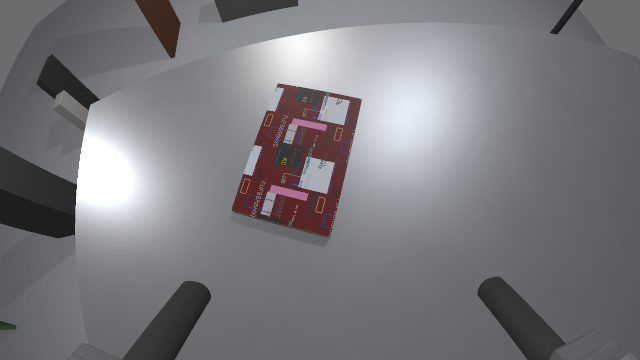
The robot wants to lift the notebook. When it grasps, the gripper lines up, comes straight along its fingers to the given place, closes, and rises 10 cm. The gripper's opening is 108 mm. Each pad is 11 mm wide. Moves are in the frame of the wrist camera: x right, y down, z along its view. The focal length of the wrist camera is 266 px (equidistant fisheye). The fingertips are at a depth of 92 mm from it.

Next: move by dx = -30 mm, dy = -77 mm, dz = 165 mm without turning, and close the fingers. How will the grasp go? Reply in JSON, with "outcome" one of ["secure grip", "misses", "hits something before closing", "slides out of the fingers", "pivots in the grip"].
{"outcome": "secure grip"}

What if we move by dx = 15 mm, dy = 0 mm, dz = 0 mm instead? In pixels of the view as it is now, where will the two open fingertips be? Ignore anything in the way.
(248, 295) and (502, 282)

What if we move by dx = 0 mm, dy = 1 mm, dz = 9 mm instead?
(219, 285) and (465, 282)

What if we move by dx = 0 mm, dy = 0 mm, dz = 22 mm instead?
(229, 274) and (453, 272)
